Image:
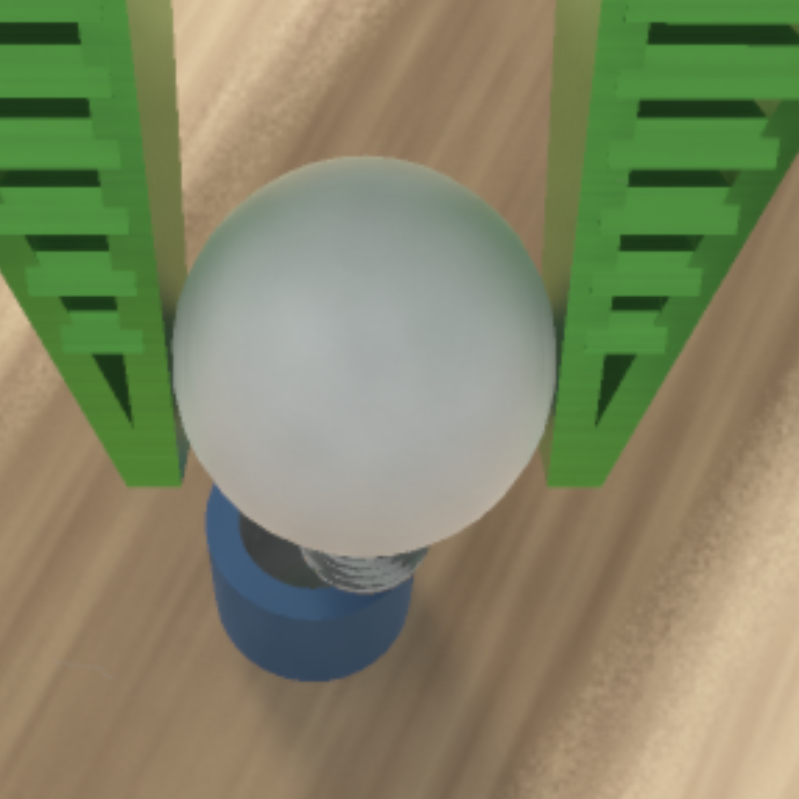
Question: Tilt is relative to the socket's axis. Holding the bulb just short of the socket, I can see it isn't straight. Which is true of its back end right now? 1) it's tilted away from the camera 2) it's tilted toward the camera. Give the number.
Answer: 2
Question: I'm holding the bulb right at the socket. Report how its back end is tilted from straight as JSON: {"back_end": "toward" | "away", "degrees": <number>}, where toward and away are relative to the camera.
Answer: {"back_end": "toward", "degrees": 2}
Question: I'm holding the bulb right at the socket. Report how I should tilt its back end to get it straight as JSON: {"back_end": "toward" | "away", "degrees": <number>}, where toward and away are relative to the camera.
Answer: {"back_end": "away", "degrees": 2}
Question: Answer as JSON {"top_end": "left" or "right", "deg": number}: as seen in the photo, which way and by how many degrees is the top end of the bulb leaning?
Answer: {"top_end": "left", "deg": 2}
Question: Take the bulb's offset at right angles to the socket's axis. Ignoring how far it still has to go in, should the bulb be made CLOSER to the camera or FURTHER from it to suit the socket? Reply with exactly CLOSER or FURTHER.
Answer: FURTHER
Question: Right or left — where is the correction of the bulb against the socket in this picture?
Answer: Left
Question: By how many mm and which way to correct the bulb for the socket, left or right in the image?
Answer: 5.3 mm left
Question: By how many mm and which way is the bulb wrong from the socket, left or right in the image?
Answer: 5.3 mm right
